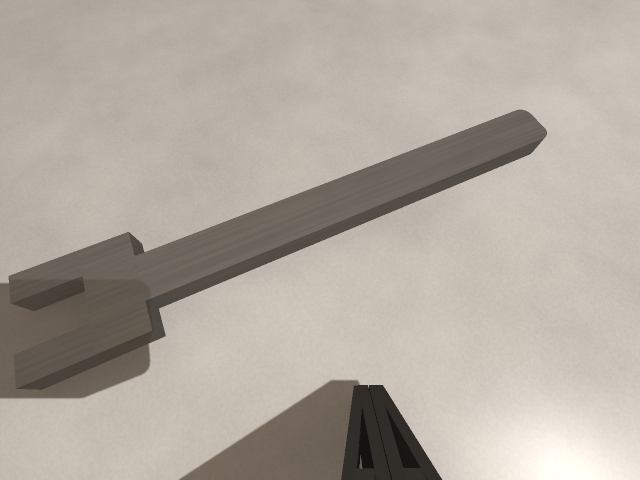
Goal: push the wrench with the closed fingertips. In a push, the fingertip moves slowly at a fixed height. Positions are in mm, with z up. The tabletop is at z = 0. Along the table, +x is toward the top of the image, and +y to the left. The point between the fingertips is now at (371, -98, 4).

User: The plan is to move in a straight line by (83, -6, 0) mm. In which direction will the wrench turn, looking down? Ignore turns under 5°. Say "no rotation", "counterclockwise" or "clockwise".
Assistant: counterclockwise
